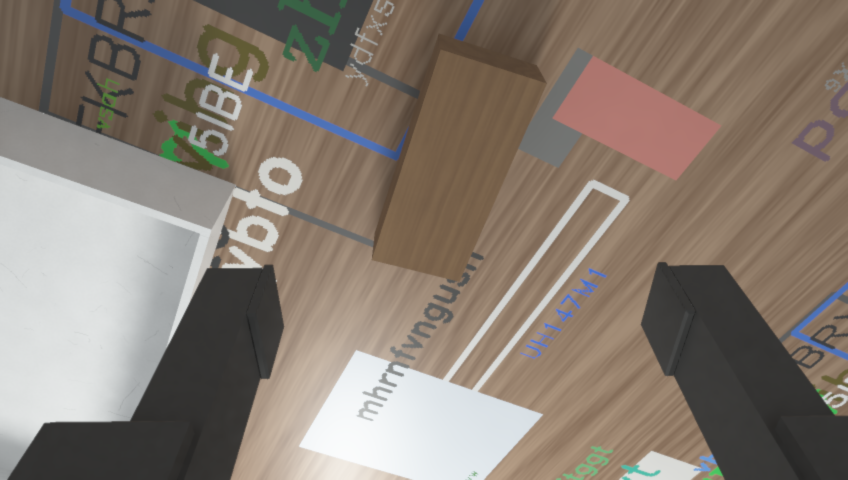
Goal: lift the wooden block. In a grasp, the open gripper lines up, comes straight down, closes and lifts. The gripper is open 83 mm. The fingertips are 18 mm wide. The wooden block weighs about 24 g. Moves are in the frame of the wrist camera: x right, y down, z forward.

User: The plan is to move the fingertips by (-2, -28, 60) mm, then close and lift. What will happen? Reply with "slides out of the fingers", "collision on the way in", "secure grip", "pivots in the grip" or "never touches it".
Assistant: secure grip
